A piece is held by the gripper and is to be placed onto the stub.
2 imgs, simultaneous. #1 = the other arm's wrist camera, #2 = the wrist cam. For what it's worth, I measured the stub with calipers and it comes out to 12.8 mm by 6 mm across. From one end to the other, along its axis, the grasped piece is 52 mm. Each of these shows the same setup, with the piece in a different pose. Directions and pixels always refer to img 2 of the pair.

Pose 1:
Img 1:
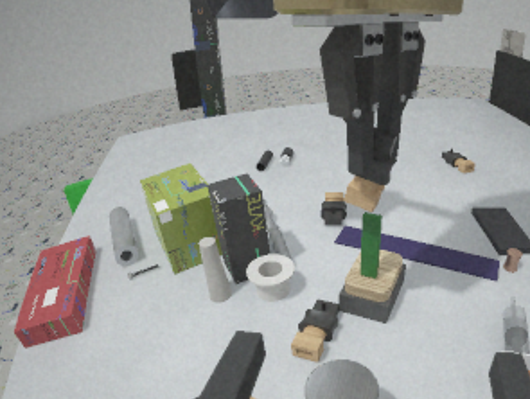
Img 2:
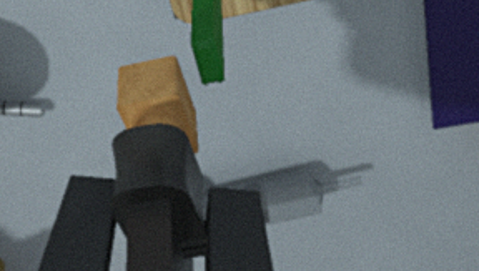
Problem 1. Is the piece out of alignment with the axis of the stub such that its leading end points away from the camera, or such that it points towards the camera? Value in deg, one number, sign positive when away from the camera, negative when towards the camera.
-11

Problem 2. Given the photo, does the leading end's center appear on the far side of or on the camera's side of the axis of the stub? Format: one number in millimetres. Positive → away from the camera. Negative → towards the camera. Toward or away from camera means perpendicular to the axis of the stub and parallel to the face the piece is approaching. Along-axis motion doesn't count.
-2

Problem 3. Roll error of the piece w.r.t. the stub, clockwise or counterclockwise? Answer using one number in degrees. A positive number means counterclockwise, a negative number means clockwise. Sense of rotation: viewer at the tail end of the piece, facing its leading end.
0

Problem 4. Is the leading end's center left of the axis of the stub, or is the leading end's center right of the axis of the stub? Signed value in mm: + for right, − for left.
-12

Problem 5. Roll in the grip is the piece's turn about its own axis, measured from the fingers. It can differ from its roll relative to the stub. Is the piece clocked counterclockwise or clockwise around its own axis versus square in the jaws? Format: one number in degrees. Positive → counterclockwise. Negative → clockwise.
+17

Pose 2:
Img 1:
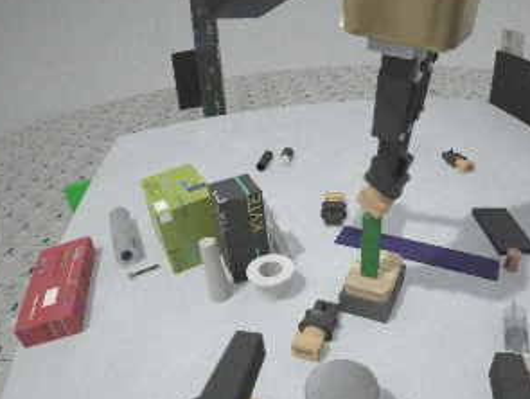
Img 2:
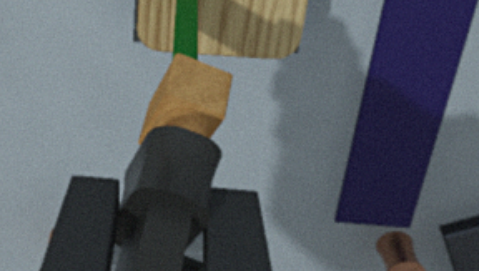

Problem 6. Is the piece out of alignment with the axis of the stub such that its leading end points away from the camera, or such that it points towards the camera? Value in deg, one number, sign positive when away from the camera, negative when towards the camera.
-20

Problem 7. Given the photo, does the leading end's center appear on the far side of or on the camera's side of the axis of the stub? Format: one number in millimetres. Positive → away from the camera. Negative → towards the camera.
-1

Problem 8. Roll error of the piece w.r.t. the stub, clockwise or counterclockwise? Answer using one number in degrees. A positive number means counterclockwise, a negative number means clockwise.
-18

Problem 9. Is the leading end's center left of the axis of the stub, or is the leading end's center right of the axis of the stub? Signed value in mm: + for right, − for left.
+1

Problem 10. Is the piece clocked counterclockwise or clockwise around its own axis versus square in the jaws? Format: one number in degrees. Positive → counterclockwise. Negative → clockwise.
-17

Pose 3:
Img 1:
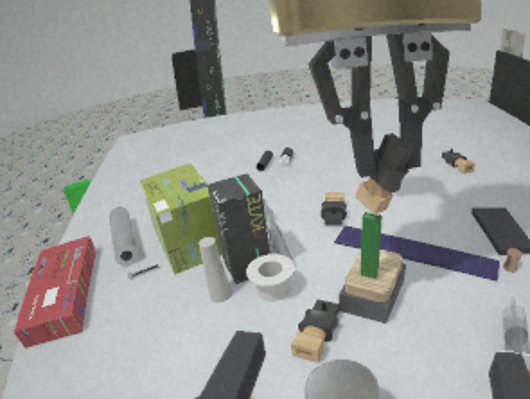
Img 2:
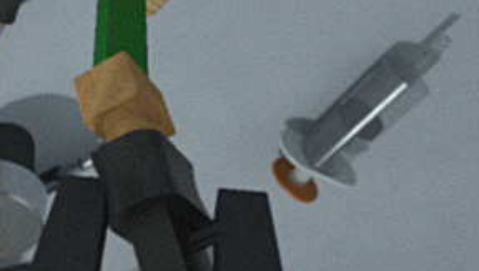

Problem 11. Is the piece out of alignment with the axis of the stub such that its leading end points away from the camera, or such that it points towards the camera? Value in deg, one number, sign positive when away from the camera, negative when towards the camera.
-12

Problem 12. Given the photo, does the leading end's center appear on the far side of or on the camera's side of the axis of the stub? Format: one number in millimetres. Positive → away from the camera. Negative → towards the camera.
-4

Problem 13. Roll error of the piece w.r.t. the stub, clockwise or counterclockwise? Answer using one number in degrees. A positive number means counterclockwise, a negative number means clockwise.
-24

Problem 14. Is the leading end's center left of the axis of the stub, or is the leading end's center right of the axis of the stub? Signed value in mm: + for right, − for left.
0

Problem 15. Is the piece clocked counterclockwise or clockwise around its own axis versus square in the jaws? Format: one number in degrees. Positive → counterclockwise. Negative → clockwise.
+27

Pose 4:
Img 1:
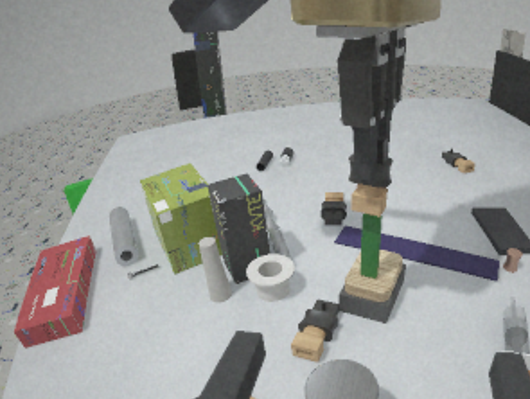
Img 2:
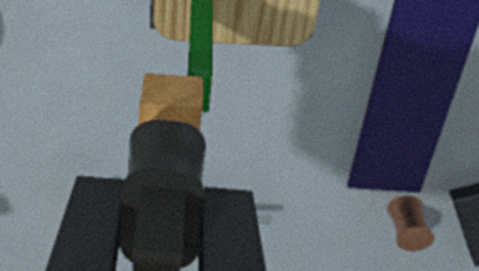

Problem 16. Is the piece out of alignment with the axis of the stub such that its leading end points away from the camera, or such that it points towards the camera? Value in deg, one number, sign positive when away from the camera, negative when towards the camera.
0

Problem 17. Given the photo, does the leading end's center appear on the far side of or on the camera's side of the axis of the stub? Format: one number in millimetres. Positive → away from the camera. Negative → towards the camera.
-1

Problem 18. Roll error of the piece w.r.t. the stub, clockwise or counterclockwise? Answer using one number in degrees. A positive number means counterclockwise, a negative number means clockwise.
-1

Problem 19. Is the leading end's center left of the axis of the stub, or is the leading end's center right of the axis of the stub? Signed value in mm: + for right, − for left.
-7

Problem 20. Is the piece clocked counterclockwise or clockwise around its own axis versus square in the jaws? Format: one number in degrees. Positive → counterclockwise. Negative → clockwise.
0

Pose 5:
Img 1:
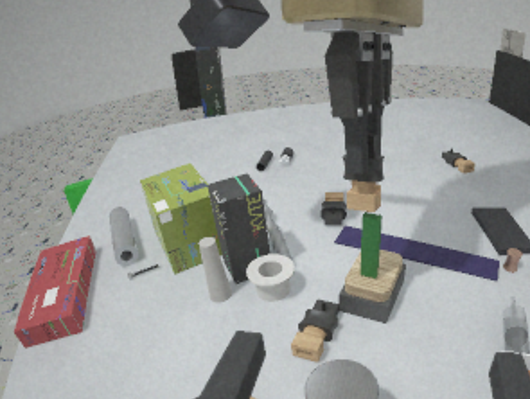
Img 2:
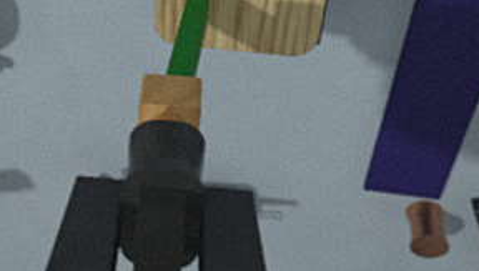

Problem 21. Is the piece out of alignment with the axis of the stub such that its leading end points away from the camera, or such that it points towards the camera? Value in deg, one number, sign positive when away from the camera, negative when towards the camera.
+6

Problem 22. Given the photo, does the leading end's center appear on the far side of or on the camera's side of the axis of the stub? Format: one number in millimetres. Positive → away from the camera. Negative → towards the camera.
-6

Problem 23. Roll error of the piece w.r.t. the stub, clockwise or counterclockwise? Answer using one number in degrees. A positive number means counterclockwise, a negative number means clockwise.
-2

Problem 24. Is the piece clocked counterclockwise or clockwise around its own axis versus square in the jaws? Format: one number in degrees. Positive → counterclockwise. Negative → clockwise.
0
